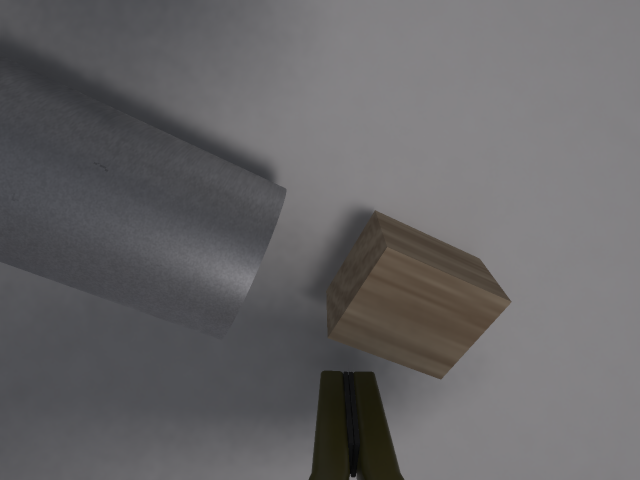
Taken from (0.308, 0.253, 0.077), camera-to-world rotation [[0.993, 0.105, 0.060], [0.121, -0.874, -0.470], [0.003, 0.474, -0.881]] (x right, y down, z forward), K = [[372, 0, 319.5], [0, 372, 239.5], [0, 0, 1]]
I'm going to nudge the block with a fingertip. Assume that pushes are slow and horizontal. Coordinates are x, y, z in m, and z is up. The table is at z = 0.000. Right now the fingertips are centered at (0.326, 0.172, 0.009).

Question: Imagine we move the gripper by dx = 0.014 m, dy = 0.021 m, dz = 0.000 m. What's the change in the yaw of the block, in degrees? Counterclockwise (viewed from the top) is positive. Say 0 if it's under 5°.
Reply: 26
